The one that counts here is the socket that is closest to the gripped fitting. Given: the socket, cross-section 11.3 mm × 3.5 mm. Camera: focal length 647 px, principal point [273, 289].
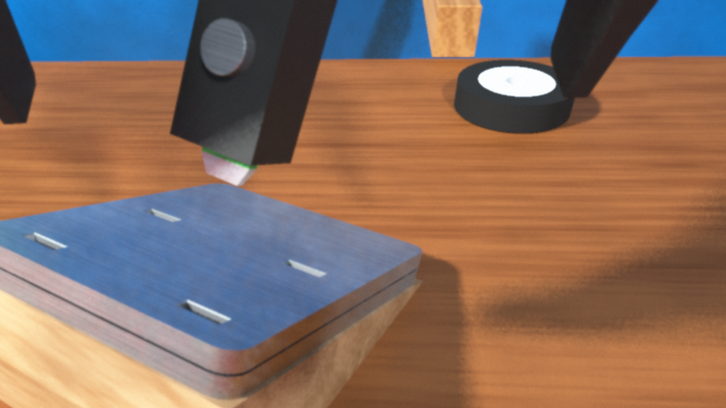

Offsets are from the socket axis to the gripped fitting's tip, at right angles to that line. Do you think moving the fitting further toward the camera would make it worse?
Yes

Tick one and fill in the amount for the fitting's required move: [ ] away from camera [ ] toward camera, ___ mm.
Away from camera, 2.0 mm

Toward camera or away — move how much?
2.0 mm away from the camera.

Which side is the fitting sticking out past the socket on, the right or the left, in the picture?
right

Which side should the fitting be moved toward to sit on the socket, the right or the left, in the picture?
left

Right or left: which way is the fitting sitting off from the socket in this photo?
right

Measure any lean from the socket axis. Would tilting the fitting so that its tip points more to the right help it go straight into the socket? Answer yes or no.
yes
